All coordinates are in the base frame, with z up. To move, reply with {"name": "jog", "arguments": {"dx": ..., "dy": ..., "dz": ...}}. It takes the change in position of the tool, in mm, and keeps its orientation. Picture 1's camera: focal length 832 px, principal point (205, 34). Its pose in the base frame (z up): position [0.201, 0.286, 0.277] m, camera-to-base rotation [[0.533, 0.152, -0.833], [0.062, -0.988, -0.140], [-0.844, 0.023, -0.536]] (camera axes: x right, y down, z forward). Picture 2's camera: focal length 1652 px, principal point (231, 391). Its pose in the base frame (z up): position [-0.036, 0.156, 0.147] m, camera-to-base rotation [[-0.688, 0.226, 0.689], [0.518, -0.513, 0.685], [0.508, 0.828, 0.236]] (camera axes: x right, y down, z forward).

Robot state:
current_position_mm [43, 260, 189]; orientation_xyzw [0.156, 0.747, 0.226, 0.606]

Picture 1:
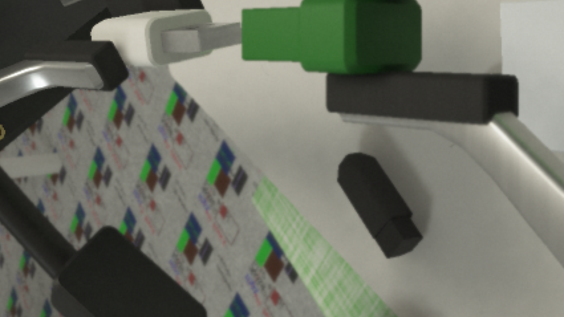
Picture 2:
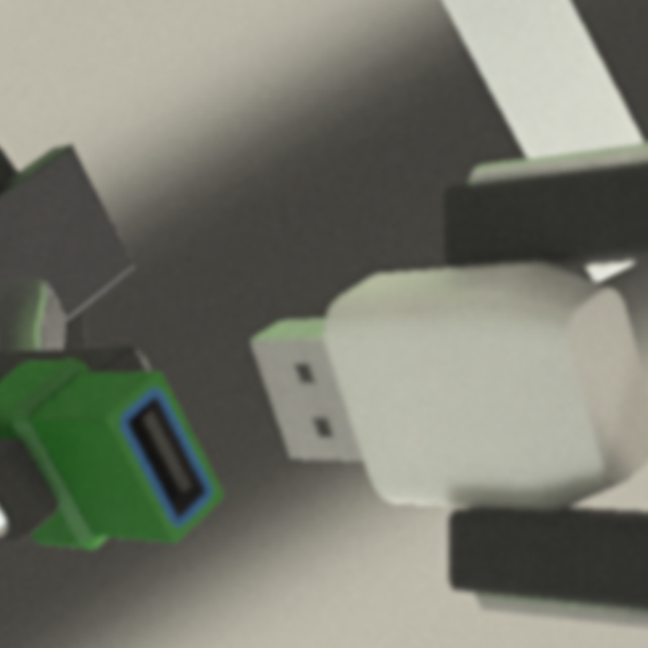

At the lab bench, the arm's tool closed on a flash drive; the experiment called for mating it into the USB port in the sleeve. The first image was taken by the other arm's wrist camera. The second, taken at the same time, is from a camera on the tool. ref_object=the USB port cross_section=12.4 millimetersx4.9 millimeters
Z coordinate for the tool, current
189 mm
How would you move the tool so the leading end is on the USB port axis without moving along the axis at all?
{"name": "jog", "arguments": {"dx": 1, "dy": 1, "dz": 8}}
